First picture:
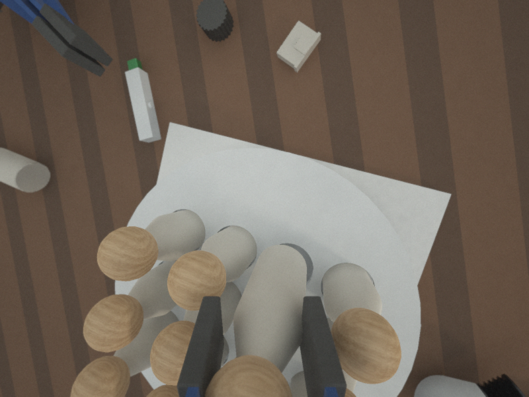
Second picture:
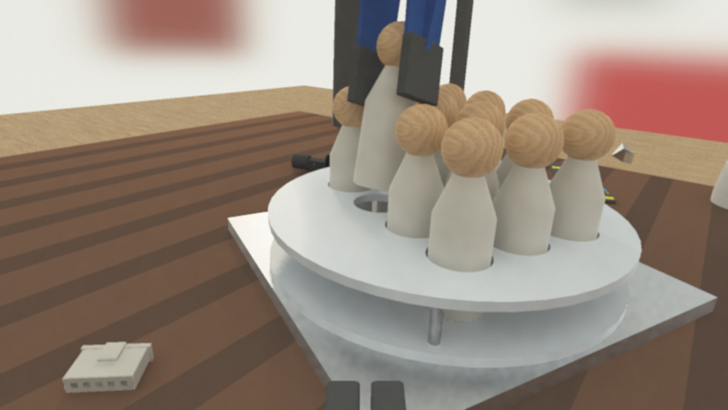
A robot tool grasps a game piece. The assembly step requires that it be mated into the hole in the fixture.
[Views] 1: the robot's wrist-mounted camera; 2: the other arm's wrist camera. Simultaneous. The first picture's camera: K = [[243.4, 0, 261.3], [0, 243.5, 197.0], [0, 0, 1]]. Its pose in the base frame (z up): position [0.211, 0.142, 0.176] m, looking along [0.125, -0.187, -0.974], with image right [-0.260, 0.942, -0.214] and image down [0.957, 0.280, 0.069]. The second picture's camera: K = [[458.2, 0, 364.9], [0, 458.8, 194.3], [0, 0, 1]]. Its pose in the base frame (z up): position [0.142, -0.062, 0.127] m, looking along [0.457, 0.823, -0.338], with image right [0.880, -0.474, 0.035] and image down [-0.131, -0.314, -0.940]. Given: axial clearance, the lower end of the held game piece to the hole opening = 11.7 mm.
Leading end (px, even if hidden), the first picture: (281, 267)
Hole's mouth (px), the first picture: (288, 267)
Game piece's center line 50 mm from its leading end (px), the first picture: (264, 342)
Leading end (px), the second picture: (377, 185)
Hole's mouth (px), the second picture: (379, 202)
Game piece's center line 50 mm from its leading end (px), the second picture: (393, 90)
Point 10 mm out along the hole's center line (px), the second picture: (380, 185)
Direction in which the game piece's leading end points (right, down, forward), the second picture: [-0.15, 0.97, 0.21]
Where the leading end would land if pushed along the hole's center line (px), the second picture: (376, 205)
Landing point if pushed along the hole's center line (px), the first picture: (284, 260)

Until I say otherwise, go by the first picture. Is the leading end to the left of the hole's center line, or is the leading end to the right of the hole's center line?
Left

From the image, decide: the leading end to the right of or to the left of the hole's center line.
Left

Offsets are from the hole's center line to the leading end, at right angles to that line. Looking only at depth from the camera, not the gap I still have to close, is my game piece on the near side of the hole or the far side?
It's on the near side.

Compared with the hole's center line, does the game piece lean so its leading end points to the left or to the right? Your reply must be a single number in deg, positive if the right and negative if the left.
-4

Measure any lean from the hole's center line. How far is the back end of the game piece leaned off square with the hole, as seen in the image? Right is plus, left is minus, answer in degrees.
4°

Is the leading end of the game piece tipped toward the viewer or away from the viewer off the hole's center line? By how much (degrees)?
Toward, 9 deg
